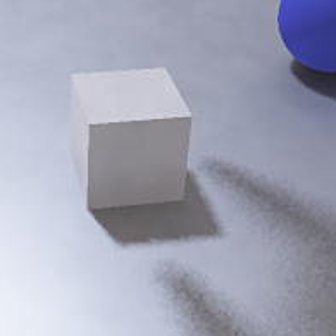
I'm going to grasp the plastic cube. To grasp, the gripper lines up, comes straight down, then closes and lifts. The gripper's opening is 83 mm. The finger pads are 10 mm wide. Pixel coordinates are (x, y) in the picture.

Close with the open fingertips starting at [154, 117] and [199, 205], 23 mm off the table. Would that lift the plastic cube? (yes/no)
no
